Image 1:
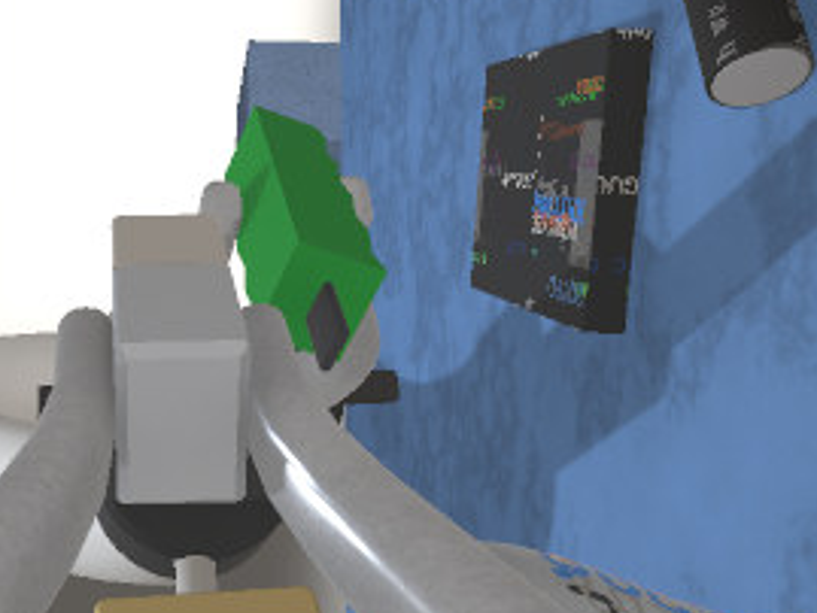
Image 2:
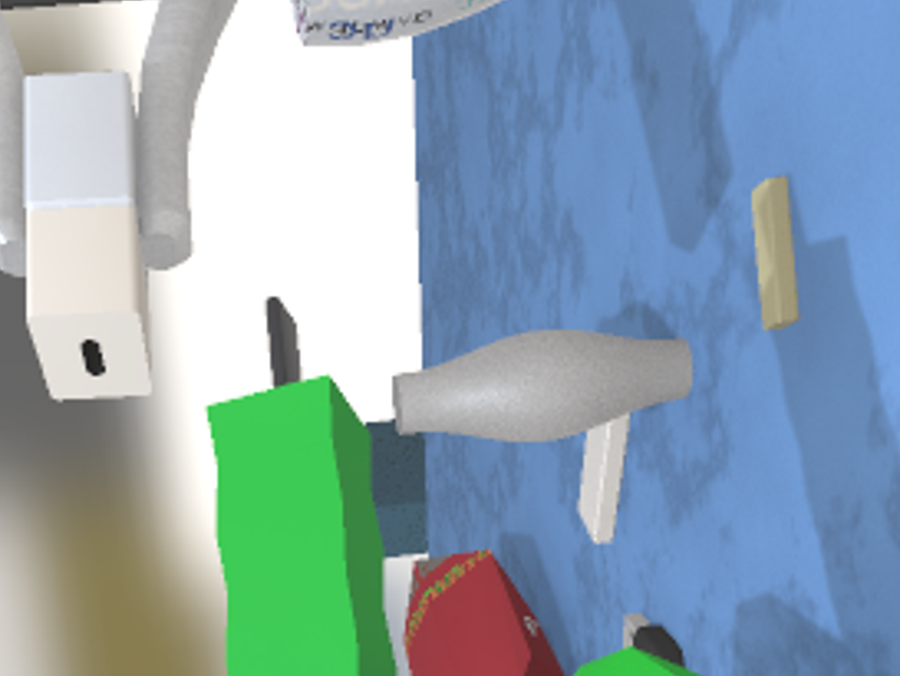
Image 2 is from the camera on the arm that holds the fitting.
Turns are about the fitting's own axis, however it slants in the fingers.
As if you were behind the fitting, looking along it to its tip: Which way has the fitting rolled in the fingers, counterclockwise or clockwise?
counterclockwise

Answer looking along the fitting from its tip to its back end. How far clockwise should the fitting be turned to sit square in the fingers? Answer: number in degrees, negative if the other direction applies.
-21

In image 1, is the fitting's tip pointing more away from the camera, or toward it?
toward

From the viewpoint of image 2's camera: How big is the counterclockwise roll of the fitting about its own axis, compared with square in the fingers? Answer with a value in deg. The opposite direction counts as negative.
21
